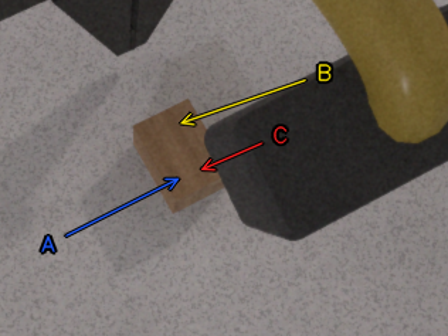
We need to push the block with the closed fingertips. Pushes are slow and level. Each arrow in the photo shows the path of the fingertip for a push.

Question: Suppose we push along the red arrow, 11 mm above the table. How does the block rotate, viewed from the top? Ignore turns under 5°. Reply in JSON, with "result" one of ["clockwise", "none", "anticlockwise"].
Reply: {"result": "clockwise"}

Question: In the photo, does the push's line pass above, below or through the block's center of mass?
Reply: Below it

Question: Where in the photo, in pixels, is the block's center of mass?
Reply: [180, 157]

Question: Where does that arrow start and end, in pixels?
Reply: From [262, 143] to [202, 169]
